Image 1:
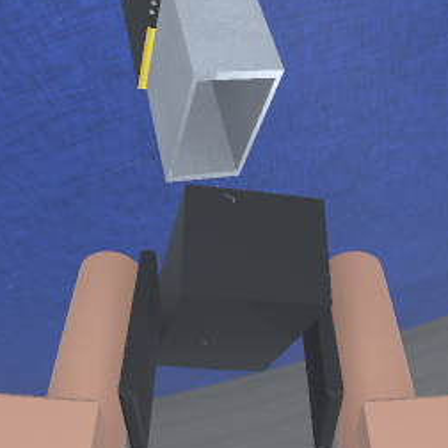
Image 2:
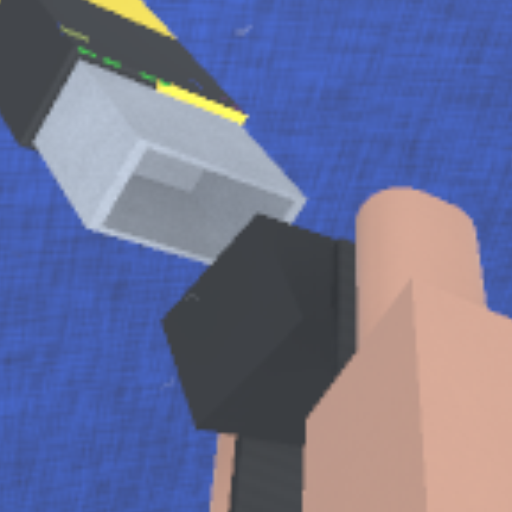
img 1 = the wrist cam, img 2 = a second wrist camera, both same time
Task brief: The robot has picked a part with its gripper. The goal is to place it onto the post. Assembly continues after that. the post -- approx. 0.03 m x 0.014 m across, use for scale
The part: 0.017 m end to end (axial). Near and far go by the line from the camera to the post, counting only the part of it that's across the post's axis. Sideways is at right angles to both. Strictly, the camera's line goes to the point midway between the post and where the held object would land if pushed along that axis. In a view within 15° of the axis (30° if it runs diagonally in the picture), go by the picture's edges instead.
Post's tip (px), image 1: [219, 131]
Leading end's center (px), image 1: [229, 245]
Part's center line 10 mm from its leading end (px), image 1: [229, 301]
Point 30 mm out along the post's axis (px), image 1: [266, 301]
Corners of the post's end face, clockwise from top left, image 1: [193, 73], [284, 69], [238, 175], [166, 182]
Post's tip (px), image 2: [202, 213]
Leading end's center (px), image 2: [312, 296]
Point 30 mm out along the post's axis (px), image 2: [306, 349]
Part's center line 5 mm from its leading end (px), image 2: [325, 326]
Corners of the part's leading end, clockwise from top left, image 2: [256, 210], [451, 276], [357, 366], [159, 318]
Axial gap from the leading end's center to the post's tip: 16.0 mm
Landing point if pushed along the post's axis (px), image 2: [258, 230]
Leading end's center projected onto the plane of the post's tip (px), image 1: [208, 164]
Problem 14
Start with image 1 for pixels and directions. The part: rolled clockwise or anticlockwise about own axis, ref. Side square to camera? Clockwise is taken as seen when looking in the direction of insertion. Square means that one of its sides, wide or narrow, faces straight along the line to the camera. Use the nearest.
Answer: Clockwise
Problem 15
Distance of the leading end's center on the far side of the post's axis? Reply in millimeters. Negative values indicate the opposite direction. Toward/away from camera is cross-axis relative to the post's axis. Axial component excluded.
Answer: 9.7
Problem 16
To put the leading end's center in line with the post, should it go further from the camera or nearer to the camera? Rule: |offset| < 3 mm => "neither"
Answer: Nearer
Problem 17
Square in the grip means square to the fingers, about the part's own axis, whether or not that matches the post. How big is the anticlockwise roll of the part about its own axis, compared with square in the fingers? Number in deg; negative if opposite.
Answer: -12
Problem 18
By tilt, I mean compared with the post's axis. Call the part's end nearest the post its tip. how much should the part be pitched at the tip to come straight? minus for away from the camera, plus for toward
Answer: +5°
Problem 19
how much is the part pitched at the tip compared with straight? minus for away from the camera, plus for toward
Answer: -5°
